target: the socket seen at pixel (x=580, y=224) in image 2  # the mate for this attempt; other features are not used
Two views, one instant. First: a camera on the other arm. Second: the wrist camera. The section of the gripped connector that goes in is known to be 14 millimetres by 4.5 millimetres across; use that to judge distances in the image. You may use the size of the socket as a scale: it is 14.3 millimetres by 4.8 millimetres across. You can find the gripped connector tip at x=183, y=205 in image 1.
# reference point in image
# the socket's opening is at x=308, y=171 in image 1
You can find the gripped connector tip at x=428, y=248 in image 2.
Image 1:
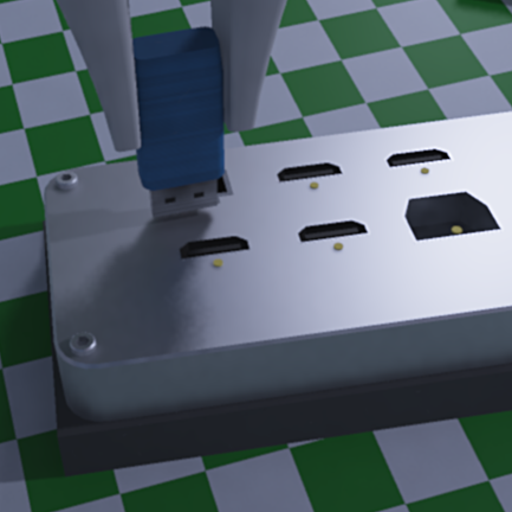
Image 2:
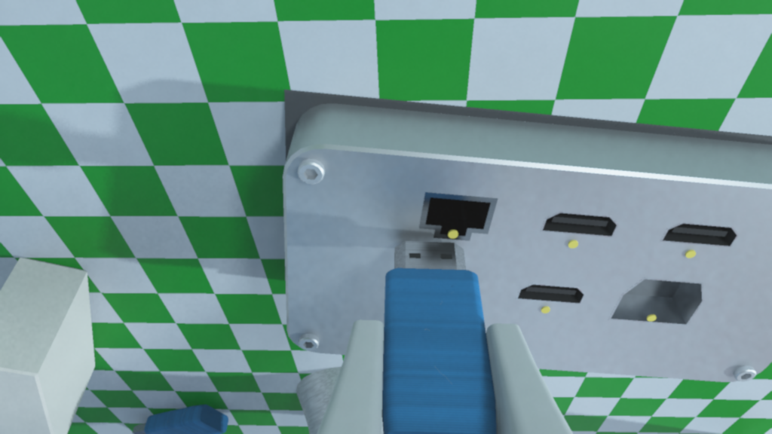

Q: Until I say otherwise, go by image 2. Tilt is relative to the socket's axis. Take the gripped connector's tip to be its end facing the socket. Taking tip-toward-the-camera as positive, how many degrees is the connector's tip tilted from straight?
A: 2.5 degrees

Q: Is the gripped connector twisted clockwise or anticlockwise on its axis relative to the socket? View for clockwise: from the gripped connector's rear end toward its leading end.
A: Anticlockwise

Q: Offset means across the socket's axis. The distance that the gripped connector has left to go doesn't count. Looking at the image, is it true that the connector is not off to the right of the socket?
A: Yes

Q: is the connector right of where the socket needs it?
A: no
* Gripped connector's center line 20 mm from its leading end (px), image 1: x=179, y=131
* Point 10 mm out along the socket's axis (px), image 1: x=310, y=135
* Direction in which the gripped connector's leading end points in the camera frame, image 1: [0.05, 0.70, 0.71]
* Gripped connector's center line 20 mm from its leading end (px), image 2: x=433, y=329
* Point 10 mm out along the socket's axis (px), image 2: x=595, y=258
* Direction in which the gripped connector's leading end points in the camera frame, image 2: [0.02, -0.66, 0.75]
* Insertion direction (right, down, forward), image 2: [0.01, -0.63, 0.78]
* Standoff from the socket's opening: 2 mm
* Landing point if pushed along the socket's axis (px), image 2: x=428, y=242
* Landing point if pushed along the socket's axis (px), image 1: x=183, y=212
